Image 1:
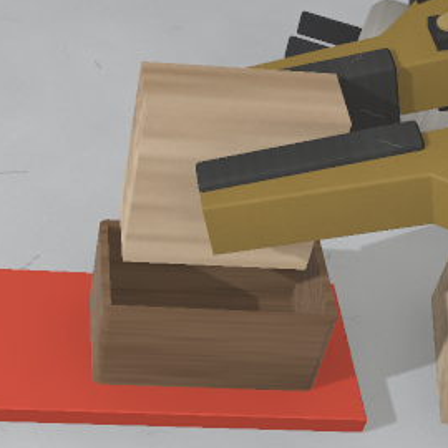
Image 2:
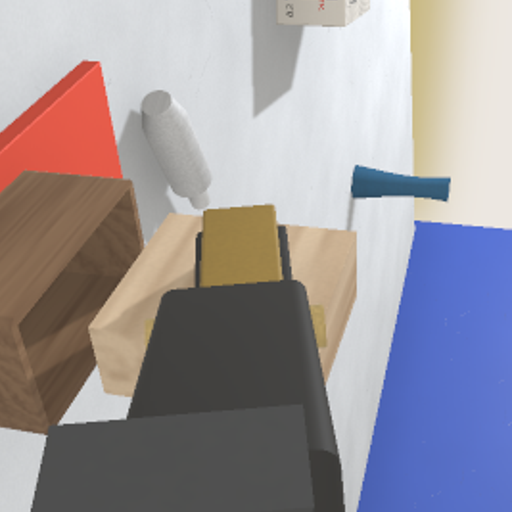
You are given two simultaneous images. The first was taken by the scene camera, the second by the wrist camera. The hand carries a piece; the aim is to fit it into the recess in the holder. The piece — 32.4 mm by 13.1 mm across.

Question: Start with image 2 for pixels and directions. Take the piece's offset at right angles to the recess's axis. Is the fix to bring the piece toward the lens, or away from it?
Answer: Toward the lens, 1.6 mm.
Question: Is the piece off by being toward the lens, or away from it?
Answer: Away from the lens, 1.6 mm.
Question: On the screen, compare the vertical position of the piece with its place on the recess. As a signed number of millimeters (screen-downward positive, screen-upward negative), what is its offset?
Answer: -1.3 mm
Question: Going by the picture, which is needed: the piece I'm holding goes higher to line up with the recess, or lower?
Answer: lower
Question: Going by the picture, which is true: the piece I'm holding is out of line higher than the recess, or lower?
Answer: higher
